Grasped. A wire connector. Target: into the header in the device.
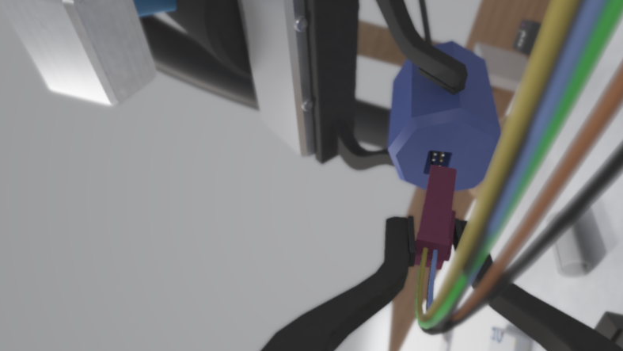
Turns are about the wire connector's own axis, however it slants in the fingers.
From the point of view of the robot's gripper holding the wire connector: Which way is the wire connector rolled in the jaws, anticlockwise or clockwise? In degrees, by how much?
0.2° anticlockwise
